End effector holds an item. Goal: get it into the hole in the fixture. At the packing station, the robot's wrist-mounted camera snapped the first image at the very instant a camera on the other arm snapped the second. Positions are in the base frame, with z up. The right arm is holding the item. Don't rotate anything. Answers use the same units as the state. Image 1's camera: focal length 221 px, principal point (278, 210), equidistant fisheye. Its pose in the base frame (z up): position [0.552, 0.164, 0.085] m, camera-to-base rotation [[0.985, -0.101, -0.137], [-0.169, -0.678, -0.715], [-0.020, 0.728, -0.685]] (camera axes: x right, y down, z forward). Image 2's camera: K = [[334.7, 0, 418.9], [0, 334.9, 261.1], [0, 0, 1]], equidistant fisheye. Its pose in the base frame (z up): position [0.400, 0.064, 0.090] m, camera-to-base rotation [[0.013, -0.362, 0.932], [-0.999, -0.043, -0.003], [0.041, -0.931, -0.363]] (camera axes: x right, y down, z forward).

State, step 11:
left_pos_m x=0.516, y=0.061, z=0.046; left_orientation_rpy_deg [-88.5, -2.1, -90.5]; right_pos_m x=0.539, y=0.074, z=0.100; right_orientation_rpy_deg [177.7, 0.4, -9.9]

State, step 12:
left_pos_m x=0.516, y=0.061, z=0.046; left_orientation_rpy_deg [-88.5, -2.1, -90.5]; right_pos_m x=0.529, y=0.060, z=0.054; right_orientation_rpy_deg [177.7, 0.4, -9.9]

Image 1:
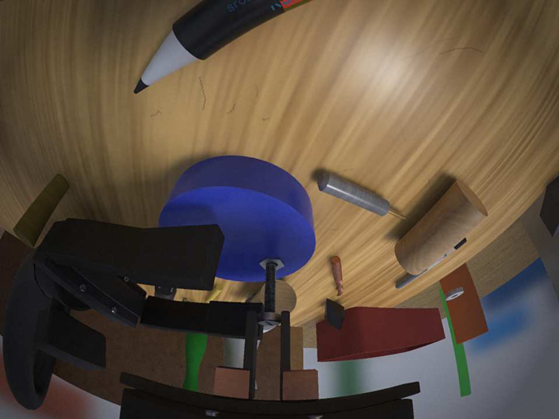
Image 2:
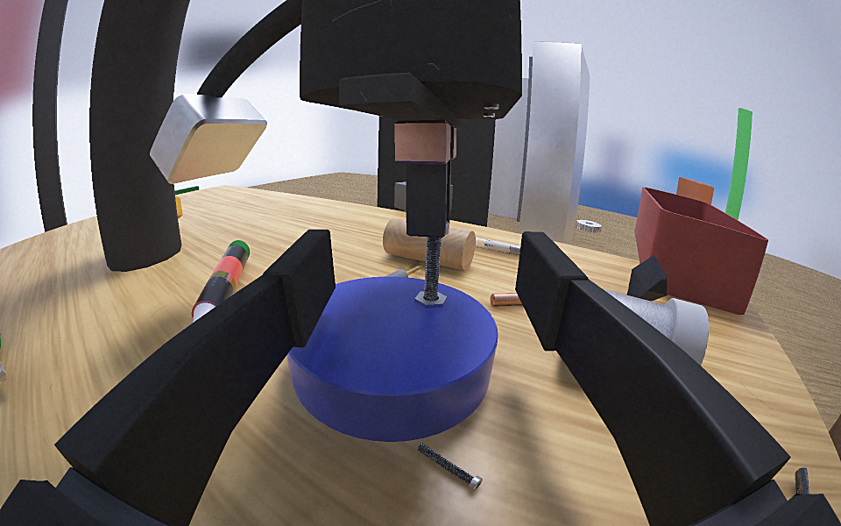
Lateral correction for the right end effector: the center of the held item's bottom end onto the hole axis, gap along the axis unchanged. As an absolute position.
x=0.529, y=0.060, z=0.054
